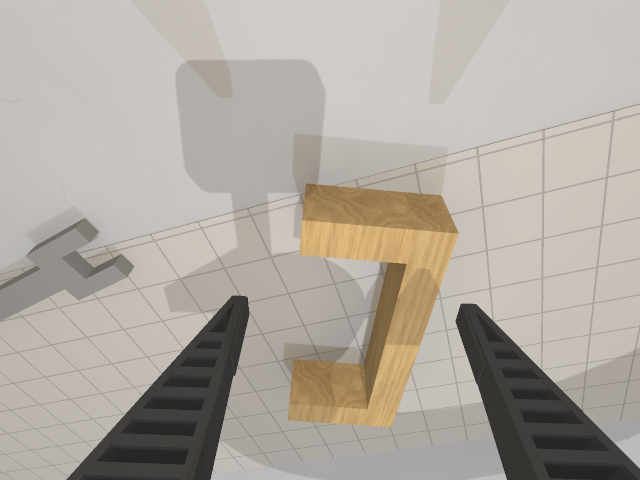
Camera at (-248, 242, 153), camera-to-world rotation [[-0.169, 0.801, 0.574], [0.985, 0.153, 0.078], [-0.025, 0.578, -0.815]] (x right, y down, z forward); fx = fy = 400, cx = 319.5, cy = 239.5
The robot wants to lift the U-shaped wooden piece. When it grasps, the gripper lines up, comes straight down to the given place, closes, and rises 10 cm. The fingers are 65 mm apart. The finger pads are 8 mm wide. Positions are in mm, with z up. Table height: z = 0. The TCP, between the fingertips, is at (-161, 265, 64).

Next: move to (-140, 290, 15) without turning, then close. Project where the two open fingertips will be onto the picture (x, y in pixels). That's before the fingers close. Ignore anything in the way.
(320, 267) and (465, 272)

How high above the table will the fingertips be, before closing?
15 mm

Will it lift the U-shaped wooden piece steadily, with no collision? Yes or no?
Yes

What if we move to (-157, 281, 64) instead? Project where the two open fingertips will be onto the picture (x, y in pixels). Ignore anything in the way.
(295, 320) and (499, 327)

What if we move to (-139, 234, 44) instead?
(170, 299) and (342, 305)

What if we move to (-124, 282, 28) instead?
(293, 312) and (441, 317)

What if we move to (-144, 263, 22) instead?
(257, 262) and (412, 267)

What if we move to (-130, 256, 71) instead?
(212, 381) and (403, 388)

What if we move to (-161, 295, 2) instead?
(340, 215) and (487, 220)

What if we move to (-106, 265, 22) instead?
(256, 323) and (392, 328)
